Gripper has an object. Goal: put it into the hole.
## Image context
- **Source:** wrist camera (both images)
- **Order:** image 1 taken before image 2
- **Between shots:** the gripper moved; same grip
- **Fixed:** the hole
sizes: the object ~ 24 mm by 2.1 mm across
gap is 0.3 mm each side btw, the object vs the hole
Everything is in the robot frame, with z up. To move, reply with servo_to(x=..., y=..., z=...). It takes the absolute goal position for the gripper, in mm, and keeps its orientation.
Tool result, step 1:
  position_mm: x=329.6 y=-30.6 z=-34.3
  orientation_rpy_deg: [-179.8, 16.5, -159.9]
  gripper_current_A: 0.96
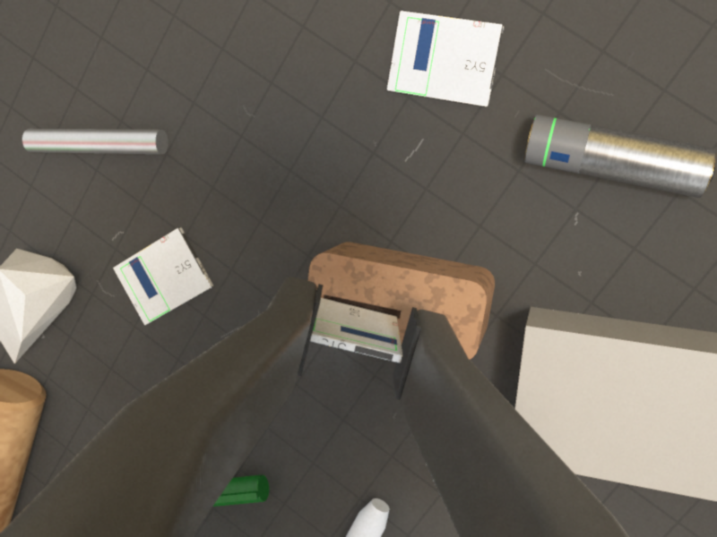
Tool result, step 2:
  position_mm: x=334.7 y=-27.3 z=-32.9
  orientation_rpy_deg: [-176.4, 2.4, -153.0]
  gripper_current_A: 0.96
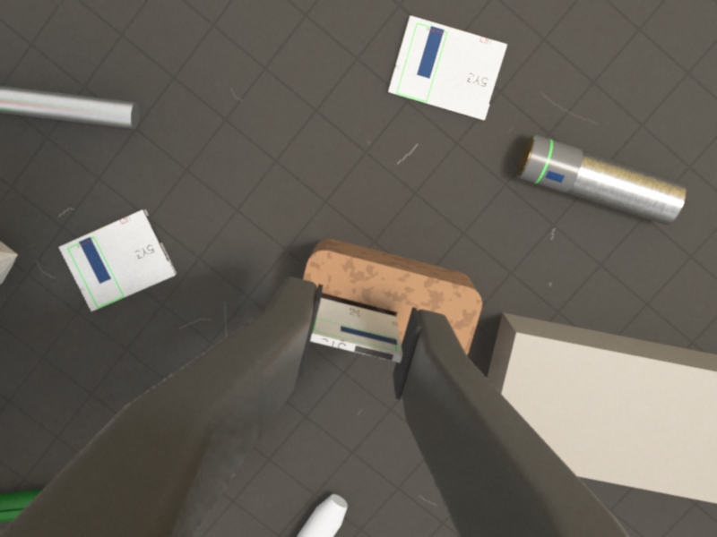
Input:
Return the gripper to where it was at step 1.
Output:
servo_to(x=329.6, y=-30.6, z=-34.3)
